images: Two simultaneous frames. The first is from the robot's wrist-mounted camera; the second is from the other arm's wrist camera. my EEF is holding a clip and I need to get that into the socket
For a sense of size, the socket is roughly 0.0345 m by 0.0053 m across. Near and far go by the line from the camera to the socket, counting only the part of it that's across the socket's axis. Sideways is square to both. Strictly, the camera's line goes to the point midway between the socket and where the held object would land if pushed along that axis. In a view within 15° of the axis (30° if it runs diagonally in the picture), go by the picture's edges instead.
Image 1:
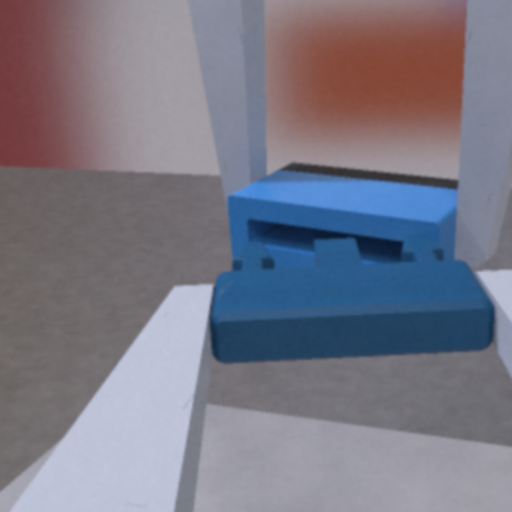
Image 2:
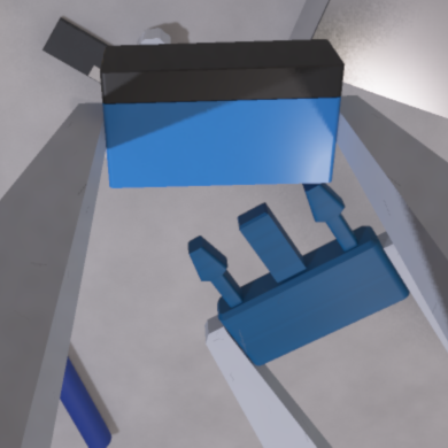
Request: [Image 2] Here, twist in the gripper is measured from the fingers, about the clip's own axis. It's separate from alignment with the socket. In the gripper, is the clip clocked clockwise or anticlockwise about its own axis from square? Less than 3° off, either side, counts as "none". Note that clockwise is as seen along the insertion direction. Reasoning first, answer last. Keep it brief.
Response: Across its leading end, its midline runs from (188, 248) to (318, 178)
Square in the fingers, that would run from (188, 248) to (318, 178)
So it's rolled about 0°
Answer: none
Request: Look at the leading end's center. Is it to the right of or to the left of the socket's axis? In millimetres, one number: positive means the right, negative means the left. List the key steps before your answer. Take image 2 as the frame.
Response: Leading end at (251, 214), socket at (217, 167)
Gap along the axis ≈ 9.5 mm
Pushed straight in, it lands at (252, 174)
Its miss has a component of 35.1 px to the right
Scale that way ≈ 5.08 px/mm
Offset = 35.1 / 5.08 = 6.9 mm
Answer: 6.9
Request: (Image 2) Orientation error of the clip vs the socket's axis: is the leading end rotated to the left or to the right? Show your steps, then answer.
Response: Leading end at (251, 214)
30 mm back along its center line: (320, 311)
If it were straight, that would be at (246, 323)
The difference has a component of 72.6 px to the right
At about 4.57 px/mm, that's 72.6 / 4.57 = 15.9 mm
Its back end leans asin(15.9 / 30) = 32° that way, so its leading end points to the left
Answer: left
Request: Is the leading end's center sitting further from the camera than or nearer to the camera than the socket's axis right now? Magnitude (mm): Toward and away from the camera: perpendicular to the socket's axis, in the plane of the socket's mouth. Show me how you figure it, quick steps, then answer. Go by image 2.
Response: Image 2: leading end at (251, 214), socket at (217, 167)
Image 1: leading end at (334, 251), socket at (327, 243)
Let g be the gap along the axis, d the offset away from image 2's camera, and s the offset to the right in image 2
s ≈ 6.9 mm
In image 2 it looks 9.4 mm out along the axis: 0.86 g - 0.51 d + 0.02 s = 9.4
In image 1 it looks 1.8 mm across the axis (down is positive): 0.85 d + 0.53 s = 1.8
Solving: g = 9.5 mm, d = -2.2 mm
Answer: 2.2 mm nearer
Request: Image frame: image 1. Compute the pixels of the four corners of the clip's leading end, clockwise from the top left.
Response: (243, 242), (425, 233), (424, 260), (244, 268)
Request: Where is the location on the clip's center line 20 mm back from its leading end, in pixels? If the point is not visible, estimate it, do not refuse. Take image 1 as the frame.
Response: (344, 295)
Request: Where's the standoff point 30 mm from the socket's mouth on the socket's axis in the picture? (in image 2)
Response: (216, 282)
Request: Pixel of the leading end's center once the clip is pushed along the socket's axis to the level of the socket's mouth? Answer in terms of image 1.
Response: (359, 232)
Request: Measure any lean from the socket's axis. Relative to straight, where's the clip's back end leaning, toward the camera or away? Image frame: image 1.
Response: It's leaning toward the camera.
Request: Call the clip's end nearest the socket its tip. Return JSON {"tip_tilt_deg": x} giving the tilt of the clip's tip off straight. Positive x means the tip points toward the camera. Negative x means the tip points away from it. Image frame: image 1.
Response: {"tip_tilt_deg": -27}
